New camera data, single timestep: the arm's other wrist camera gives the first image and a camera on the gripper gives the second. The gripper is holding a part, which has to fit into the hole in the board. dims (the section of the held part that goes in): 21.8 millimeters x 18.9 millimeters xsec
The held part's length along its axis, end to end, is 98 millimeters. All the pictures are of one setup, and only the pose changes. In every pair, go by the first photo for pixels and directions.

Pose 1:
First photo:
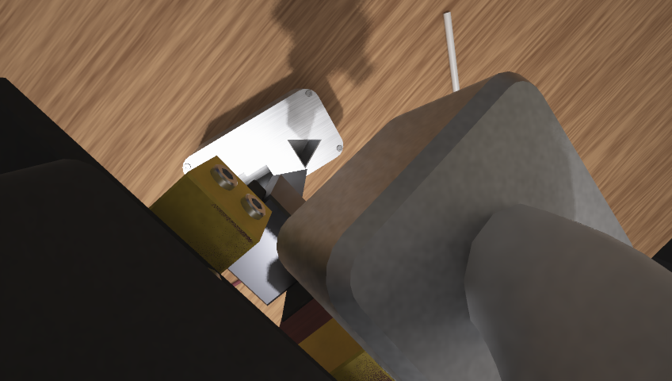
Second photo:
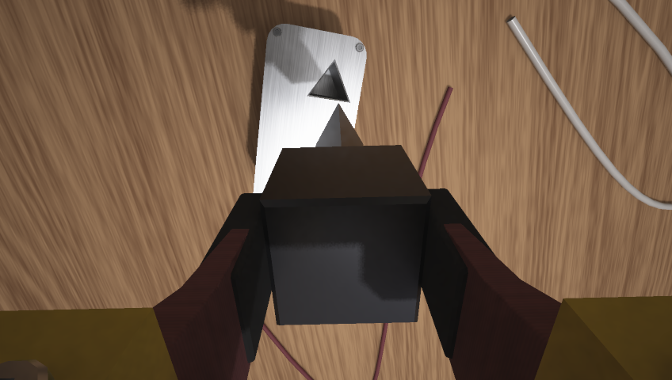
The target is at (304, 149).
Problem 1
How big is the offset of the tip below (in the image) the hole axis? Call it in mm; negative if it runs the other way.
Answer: 7.7

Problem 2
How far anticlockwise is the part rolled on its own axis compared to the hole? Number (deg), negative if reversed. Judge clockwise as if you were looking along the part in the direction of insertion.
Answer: 10.9
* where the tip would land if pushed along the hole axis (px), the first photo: (284, 159)

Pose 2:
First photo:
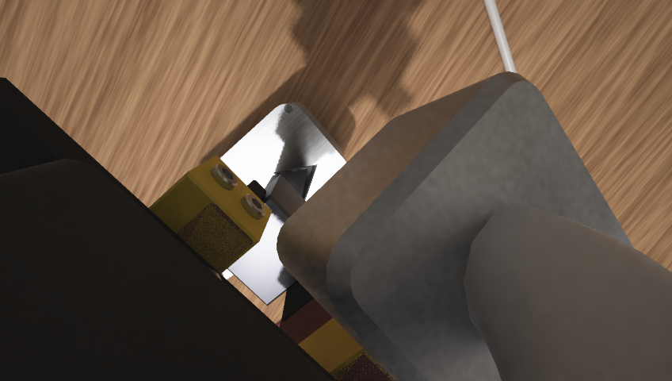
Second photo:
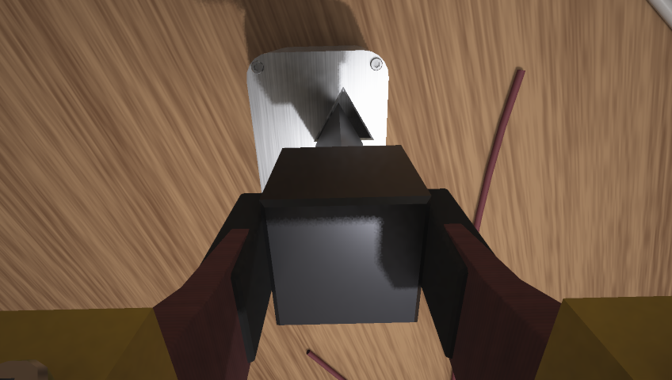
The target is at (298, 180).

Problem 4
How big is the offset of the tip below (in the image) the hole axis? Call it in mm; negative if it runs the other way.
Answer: 0.1

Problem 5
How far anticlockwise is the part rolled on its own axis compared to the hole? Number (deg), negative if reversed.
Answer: 0.0
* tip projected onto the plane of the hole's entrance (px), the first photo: (292, 181)

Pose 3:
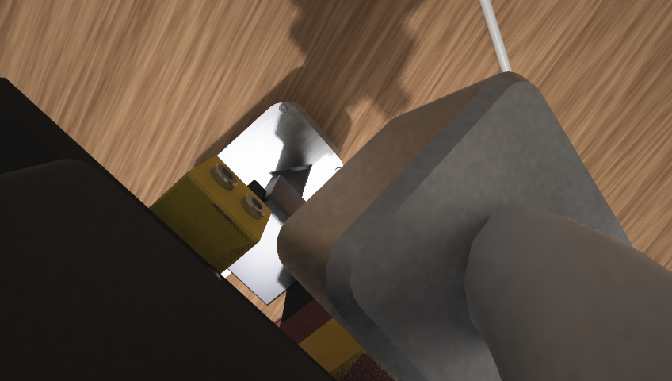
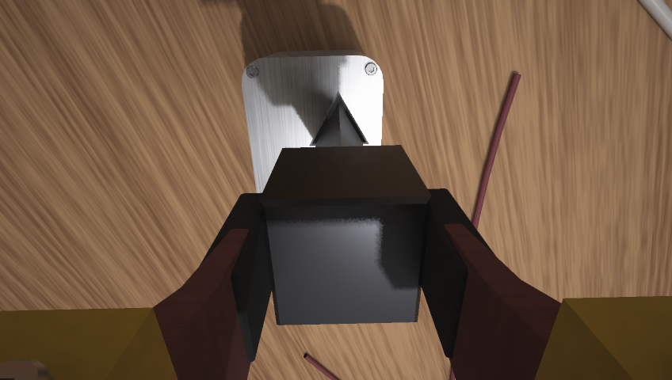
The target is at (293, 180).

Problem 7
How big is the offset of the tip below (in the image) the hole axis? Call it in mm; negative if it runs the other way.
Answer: 0.6

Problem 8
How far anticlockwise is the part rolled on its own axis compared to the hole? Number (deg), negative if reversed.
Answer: 0.0
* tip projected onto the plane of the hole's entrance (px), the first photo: (292, 181)
